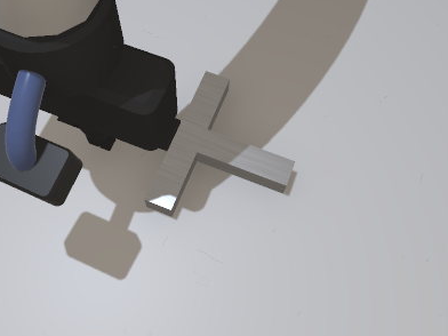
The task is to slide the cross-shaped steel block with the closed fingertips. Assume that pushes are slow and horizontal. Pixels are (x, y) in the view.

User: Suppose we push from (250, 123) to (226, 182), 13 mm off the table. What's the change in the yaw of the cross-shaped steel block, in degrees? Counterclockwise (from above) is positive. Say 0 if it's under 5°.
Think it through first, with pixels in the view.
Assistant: In the view, it goes mostly down.
The center of mass is at (189, 140).
The push's line passes right of the center of mass.
Pushing down, right of the center of mass, turns it clockwise.
Answer: -27
